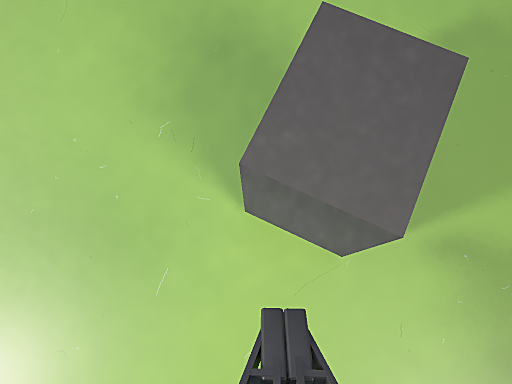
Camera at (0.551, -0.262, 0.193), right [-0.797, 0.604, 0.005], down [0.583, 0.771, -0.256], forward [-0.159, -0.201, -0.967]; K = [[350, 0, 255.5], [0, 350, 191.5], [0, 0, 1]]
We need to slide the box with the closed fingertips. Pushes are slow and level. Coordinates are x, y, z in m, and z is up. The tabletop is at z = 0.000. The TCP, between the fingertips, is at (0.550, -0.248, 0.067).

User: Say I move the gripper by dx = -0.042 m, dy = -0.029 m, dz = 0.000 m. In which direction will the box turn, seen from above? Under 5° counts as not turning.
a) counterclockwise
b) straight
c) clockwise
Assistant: b

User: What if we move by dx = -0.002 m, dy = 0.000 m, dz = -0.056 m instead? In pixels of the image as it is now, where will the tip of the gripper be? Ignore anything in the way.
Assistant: (276, 304)

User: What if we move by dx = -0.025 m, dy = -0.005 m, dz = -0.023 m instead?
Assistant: (317, 262)

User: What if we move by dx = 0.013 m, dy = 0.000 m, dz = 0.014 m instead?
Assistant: (252, 349)

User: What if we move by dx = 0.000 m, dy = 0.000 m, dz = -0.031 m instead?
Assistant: (277, 310)

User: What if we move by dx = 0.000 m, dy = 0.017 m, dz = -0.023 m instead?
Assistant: (304, 347)

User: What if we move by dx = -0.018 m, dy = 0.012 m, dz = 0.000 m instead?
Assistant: (345, 313)

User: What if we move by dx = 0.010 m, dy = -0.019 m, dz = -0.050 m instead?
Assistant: (233, 287)
